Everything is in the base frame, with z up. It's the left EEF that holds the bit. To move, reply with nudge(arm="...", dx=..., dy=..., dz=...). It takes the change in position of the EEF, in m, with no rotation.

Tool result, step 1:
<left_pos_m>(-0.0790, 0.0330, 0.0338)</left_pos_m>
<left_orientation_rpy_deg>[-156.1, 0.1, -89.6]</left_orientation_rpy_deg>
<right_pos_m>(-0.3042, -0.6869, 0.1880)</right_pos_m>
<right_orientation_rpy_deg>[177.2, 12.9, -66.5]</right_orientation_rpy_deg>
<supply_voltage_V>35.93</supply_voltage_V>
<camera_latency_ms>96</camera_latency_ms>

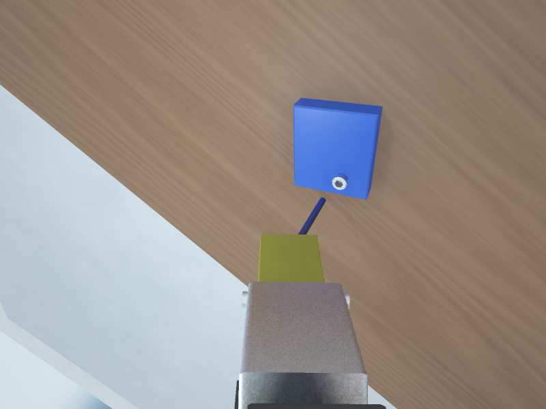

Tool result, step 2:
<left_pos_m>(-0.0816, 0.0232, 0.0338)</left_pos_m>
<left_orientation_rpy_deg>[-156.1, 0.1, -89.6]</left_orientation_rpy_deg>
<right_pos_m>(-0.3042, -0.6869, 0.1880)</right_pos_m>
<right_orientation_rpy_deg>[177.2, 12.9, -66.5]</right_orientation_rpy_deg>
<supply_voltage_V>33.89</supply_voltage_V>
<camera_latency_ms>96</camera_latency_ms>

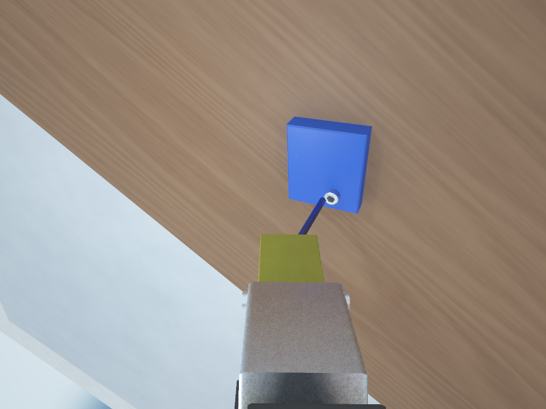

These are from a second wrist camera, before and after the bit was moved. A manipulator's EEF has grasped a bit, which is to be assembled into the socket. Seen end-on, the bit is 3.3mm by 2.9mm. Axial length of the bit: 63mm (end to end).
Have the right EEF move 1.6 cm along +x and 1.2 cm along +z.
nudge(arm="right", dx=0.0160, dy=0.0000, dz=0.0120)
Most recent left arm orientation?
[-156.1, 0.1, -89.6]
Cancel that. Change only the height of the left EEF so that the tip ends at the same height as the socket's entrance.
nudge(arm="left", dx=0.0000, dy=0.0000, dz=-0.0019)
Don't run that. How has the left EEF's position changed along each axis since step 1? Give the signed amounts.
(-0.0026, -0.0098, 0.0000)
